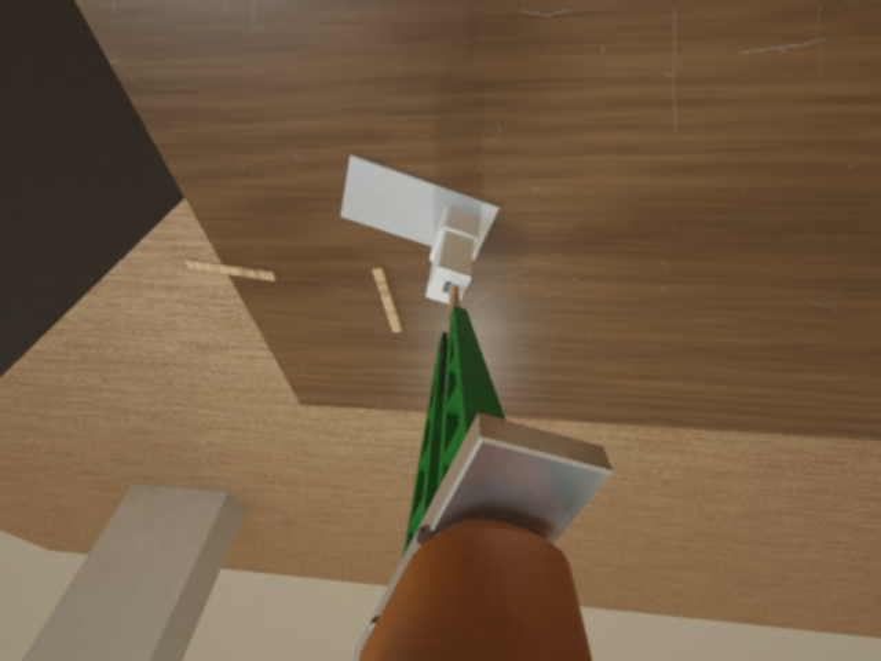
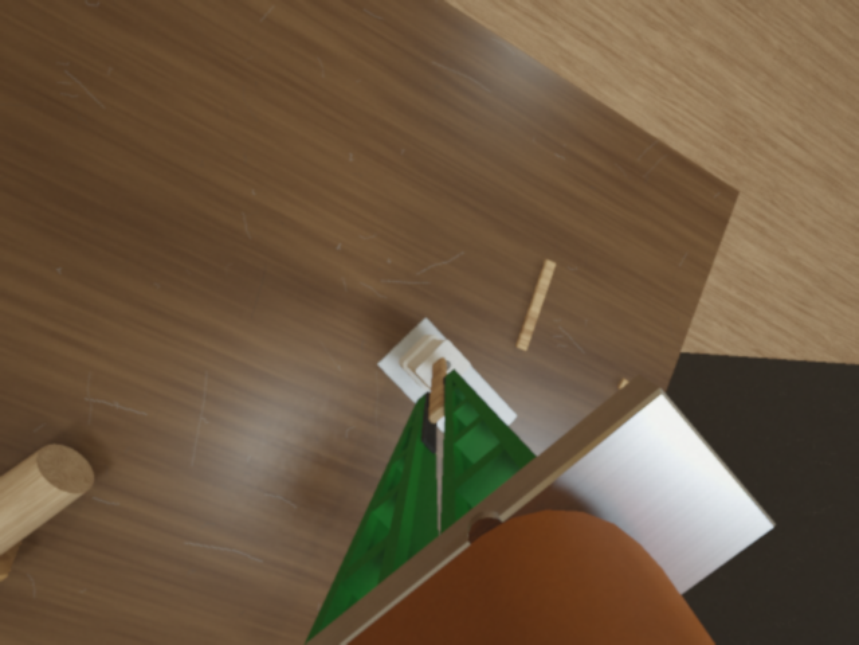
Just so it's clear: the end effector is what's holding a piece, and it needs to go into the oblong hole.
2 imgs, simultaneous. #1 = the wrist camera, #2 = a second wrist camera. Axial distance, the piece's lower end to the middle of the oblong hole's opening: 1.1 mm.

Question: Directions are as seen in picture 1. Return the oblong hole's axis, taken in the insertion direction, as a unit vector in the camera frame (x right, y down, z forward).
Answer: [0.10, -0.72, 0.69]

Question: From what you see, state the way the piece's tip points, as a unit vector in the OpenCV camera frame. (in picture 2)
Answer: [0.00, -0.15, 0.99]

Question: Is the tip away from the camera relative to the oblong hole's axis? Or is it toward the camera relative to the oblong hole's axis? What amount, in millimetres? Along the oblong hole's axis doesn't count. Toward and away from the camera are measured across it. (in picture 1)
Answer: Away, 0.6 mm

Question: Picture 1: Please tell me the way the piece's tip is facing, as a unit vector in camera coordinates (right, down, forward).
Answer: [0.00, -0.50, 0.86]

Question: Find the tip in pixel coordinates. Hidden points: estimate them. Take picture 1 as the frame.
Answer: (453, 290)

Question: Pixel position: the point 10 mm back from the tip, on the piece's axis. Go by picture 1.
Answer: (454, 300)

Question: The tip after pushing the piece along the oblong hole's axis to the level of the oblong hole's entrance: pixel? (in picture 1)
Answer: (454, 289)

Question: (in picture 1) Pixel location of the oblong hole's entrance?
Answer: (447, 287)

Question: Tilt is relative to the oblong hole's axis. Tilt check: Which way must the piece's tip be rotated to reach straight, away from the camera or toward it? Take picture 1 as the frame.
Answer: The tip must be rotated 16° toward the camera.

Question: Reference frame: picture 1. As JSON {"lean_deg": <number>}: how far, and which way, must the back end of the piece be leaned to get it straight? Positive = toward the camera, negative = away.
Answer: {"lean_deg": -16}

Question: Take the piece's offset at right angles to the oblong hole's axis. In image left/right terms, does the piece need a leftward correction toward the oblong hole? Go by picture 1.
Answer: Yes

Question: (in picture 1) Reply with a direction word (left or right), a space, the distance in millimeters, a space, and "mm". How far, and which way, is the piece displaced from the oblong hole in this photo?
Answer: right 3.2 mm

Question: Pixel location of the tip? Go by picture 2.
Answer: (439, 363)

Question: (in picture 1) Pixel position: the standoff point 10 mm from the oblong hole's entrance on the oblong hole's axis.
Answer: (445, 301)

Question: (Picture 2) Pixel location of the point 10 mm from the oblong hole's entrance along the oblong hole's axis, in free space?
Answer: (448, 370)

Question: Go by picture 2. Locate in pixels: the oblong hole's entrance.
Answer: (443, 368)

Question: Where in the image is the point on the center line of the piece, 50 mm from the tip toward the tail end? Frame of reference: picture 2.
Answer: (438, 404)

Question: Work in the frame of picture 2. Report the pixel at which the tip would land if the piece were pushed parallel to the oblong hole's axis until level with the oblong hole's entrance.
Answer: (438, 363)

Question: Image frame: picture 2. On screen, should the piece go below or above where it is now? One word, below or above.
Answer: below
